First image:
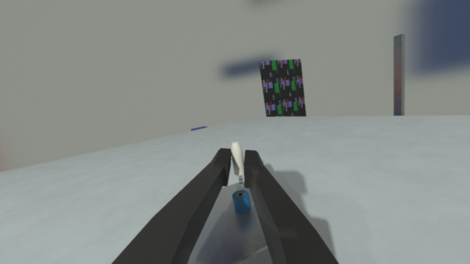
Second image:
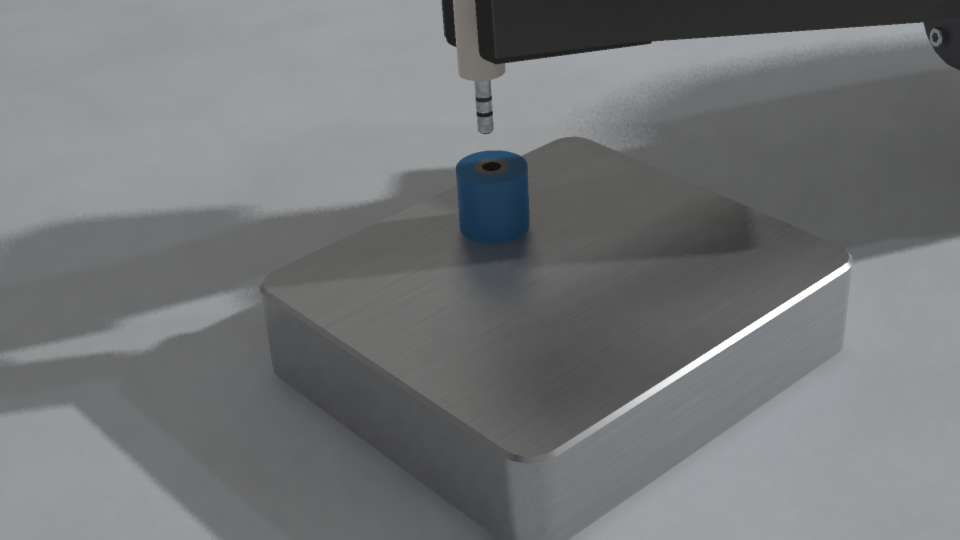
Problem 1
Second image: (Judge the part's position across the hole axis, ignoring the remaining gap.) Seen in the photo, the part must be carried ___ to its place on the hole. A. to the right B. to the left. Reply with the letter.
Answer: A

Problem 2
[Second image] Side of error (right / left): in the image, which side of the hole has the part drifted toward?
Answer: Left

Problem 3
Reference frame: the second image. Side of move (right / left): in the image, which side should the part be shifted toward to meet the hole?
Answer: Right

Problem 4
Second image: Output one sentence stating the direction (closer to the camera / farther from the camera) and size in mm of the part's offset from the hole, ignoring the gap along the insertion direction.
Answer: The part is 2 mm farther from the camera.
